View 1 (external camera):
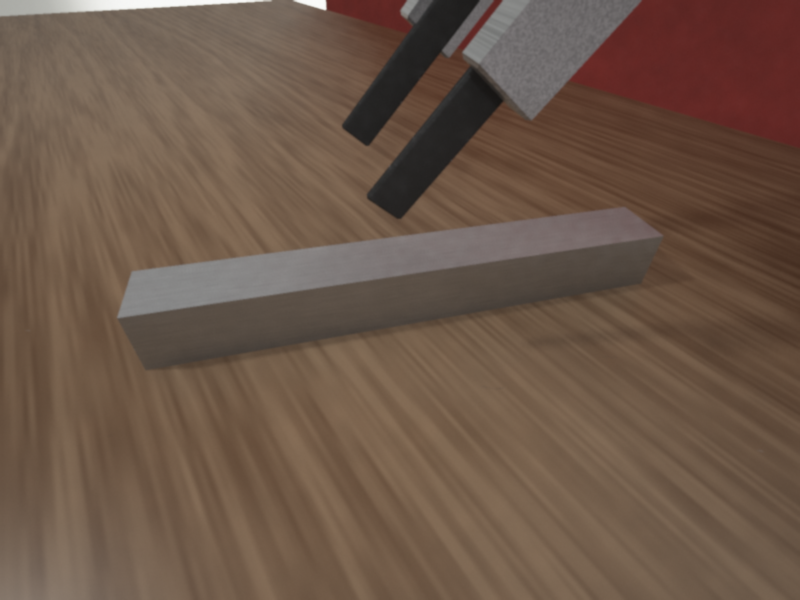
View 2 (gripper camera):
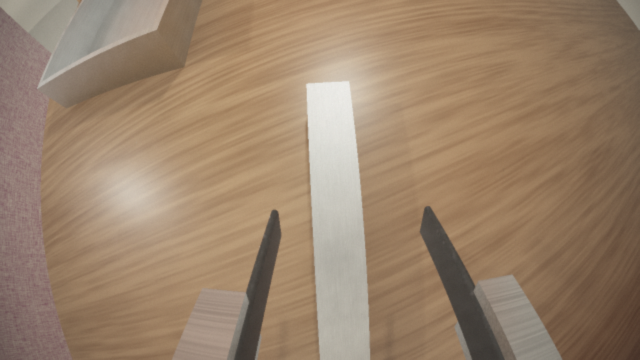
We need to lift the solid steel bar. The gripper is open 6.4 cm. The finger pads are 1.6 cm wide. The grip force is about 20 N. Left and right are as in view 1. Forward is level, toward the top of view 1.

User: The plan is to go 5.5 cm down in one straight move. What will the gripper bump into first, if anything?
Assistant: Nothing
